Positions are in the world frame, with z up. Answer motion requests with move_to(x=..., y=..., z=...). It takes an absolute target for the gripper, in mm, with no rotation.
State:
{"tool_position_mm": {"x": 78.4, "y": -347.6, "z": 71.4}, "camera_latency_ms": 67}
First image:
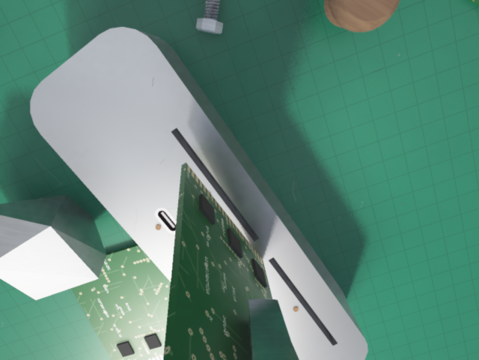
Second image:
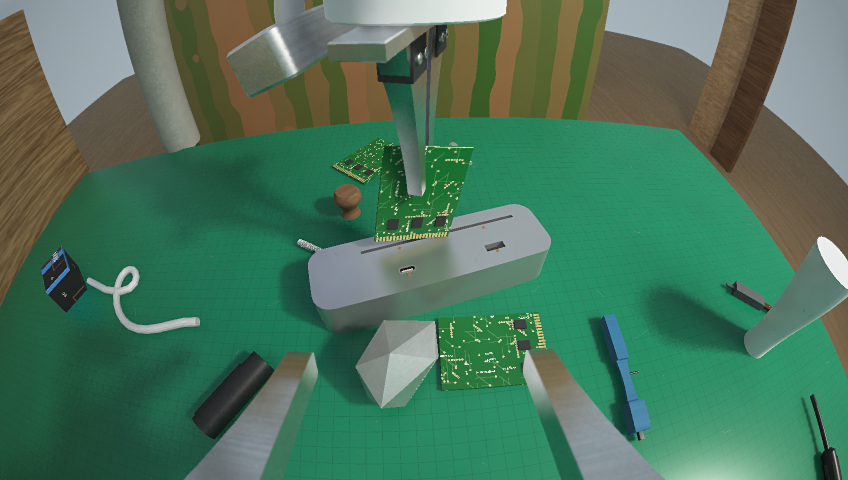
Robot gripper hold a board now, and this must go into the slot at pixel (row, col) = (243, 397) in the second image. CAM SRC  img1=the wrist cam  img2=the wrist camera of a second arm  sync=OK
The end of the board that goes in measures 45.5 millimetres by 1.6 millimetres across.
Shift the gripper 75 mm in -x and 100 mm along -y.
move_to(x=3.4, y=-447.6, z=71.4)
